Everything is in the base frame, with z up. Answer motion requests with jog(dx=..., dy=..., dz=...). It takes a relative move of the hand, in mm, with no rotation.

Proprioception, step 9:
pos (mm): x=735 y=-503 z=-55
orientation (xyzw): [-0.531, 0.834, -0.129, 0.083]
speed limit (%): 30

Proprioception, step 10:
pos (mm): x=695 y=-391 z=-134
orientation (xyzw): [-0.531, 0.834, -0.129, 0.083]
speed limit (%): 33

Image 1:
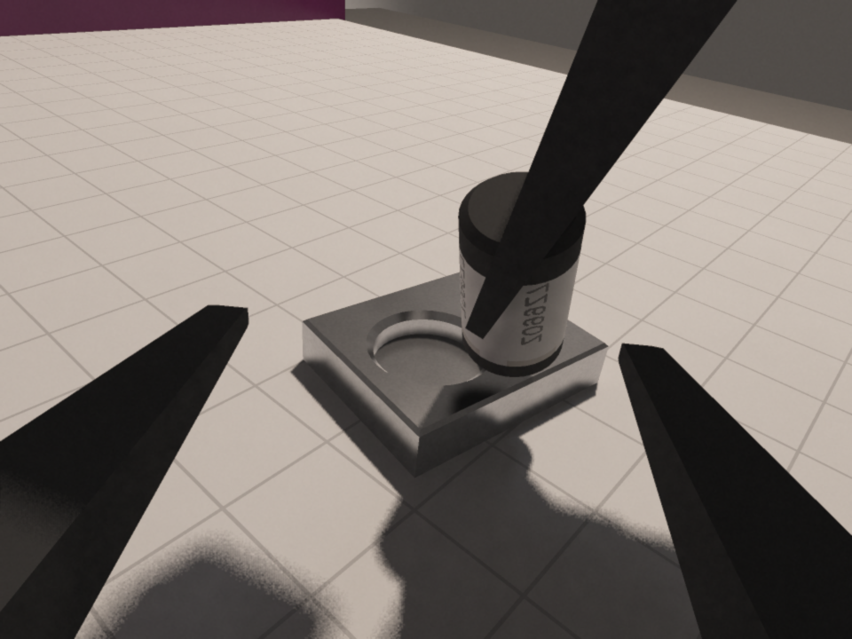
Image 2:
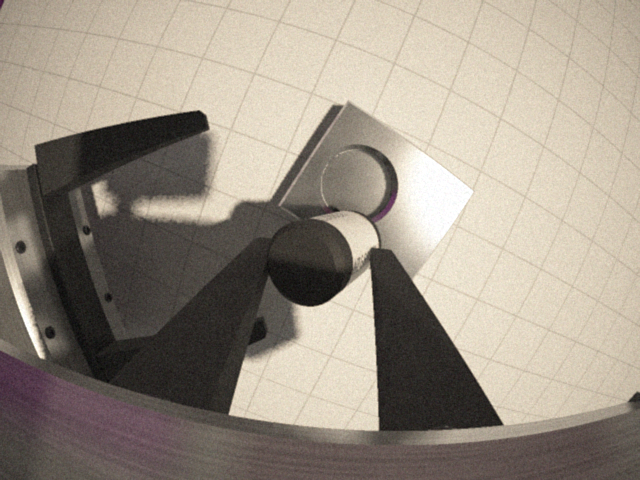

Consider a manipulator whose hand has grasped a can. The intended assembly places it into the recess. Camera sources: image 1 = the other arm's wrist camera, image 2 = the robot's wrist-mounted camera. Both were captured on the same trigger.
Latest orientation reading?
[-0.531, 0.834, -0.129, 0.083]
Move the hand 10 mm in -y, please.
jog(dx=0, dy=-10, dz=0)
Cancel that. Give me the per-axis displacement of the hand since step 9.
x=-40 y=112 z=-79
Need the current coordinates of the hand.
x=695 y=-391 z=-134
